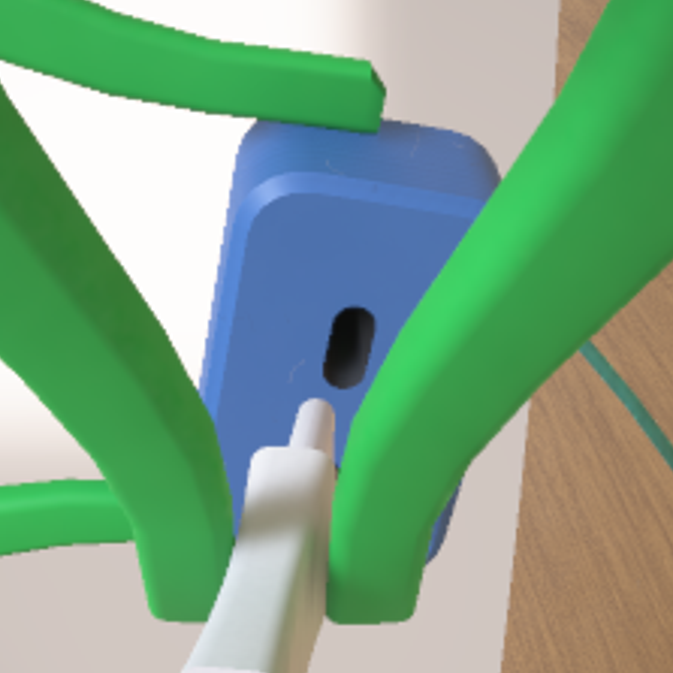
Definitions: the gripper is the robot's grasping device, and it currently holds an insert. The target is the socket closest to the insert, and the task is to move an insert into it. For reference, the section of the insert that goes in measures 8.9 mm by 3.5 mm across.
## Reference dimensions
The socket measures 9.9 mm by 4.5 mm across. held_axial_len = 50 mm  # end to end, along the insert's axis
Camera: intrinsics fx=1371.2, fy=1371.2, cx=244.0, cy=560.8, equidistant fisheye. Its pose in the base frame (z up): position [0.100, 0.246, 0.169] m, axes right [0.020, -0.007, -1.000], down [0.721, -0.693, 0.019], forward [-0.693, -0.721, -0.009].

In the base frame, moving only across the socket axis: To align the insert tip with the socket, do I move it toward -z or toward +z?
-z
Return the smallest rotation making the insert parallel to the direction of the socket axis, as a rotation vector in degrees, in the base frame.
[-1, 8, -7]
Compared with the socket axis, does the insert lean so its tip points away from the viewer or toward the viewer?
Away
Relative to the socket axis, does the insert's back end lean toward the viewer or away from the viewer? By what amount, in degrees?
8.0° toward
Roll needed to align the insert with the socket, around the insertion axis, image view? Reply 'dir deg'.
cw 9.5
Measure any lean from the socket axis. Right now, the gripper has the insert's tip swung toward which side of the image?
Right
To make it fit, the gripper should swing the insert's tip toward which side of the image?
Left
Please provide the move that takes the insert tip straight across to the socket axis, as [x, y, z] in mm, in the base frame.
[-0.5, 4.9, -3.5]
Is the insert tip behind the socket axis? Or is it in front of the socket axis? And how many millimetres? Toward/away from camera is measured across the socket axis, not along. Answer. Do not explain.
4.6 mm behind
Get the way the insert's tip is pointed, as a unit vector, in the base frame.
[-0.95, -0.24, -0.18]
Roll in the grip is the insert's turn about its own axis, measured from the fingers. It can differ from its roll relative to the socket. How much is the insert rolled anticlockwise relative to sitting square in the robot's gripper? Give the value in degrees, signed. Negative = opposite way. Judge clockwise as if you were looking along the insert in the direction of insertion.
-0.4
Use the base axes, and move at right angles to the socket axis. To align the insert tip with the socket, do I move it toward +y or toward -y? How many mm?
4.9 mm +y
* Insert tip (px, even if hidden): (316, 437)
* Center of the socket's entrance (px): (349, 348)
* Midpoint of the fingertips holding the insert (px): (282, 606)
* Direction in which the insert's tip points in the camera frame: [0.16, -0.52, 0.84]
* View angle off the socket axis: 30.5°
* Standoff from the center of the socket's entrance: 9.1 mm
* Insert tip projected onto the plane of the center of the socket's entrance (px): (313, 388)
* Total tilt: 11.1°
